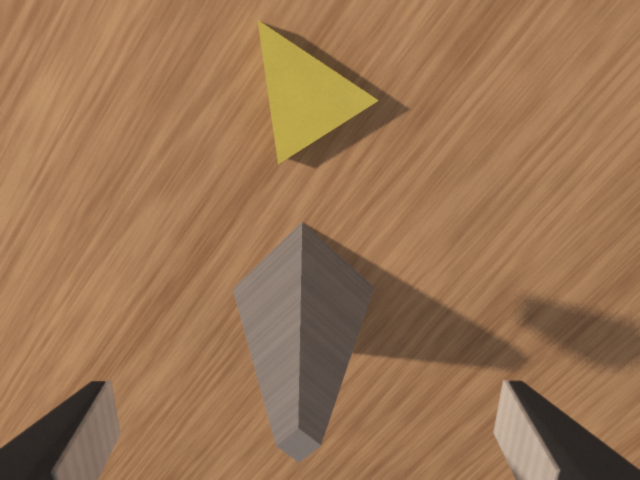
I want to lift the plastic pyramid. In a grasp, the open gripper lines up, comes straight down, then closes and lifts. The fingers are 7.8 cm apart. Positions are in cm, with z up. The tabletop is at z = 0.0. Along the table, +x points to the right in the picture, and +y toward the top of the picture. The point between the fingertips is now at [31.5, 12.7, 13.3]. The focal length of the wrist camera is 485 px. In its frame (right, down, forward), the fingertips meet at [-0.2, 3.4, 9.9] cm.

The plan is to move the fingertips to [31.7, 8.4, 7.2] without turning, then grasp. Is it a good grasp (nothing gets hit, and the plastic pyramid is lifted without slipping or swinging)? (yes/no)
yes

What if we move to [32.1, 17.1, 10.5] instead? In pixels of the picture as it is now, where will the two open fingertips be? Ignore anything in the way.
[161, 162] and [508, 165]

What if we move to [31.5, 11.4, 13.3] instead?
[125, 453] and [490, 451]

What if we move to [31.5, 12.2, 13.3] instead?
[120, 427] and [494, 426]

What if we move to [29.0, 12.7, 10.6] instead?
[55, 335] and [363, 336]
